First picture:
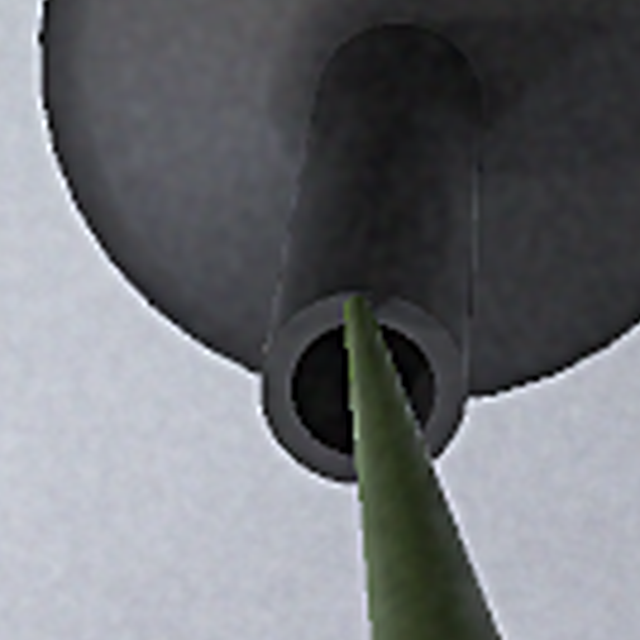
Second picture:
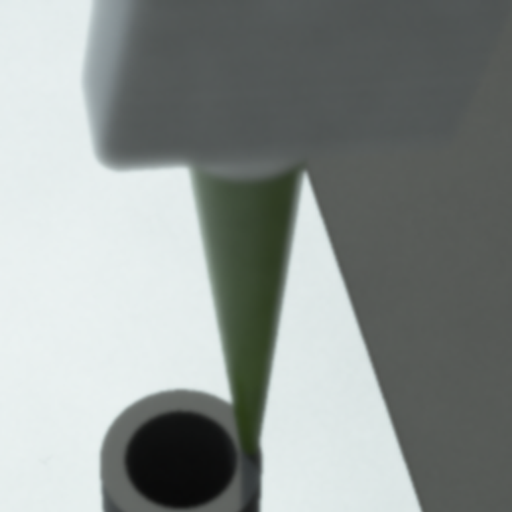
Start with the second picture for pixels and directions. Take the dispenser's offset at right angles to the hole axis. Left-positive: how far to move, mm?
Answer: 5.0 mm
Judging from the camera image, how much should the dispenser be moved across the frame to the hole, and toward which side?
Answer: 5.0 mm toward the left
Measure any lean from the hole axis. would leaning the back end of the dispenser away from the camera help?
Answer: yes
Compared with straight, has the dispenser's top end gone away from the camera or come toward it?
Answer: Toward
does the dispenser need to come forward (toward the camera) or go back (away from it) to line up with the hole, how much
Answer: forward, 1.1 mm
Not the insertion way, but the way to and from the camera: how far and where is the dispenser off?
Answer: 1.1 mm too far from the camera
